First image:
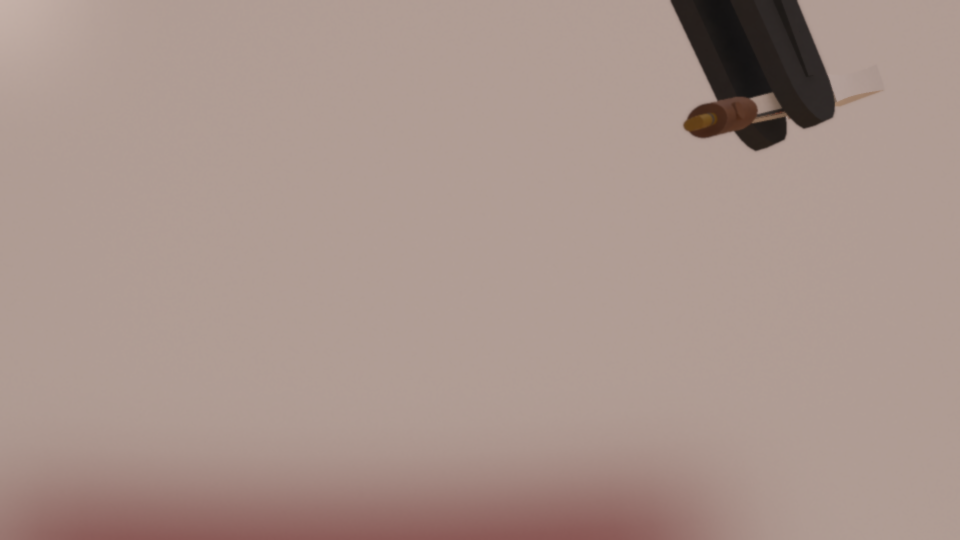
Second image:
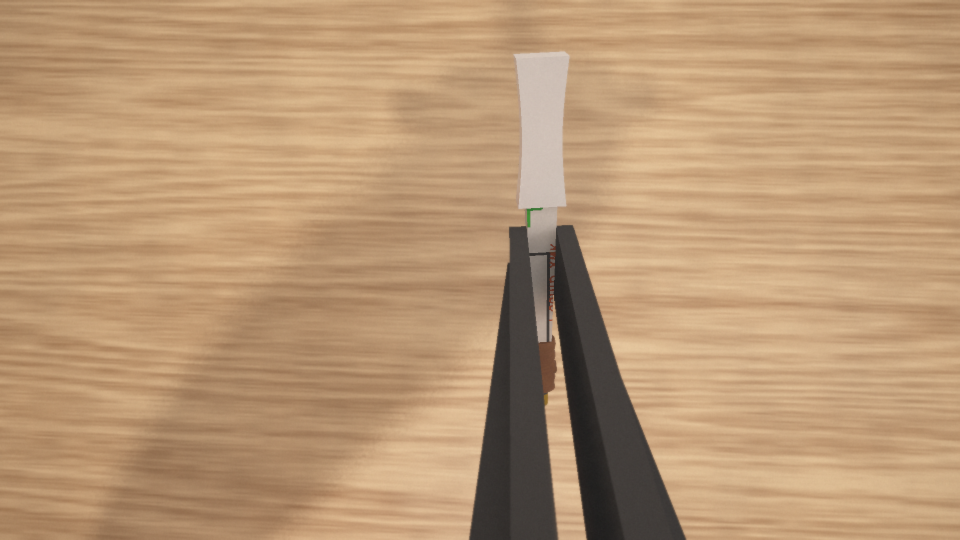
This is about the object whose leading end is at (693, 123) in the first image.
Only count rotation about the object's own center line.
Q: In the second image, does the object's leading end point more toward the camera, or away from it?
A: away

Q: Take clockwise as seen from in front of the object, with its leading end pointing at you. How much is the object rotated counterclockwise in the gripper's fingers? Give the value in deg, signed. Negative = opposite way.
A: -4.5

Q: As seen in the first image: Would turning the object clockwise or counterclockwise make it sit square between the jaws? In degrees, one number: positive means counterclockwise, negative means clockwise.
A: 4.5
